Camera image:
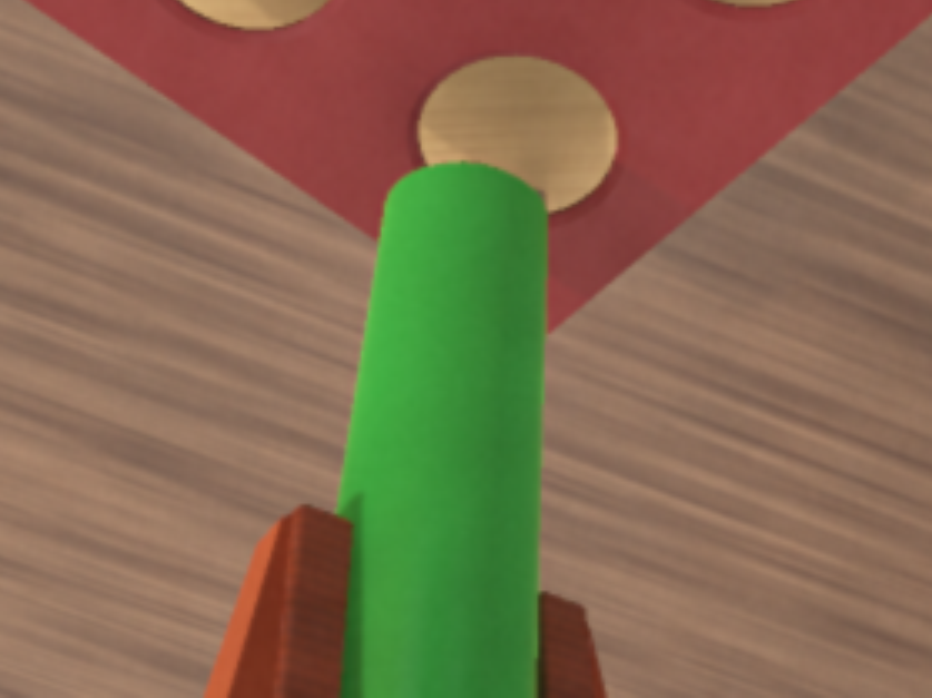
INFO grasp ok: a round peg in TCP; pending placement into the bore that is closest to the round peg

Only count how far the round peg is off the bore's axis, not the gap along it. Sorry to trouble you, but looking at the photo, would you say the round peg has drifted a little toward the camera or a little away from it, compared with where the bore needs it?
away
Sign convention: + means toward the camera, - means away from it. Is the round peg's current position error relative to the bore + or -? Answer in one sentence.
The error is -.
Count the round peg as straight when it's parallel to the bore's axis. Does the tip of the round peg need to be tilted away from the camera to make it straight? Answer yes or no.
yes
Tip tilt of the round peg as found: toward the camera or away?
As found, the tip is tilted 12° toward the camera.
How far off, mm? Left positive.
5 mm
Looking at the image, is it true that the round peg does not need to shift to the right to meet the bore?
No
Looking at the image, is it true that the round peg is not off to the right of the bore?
Yes
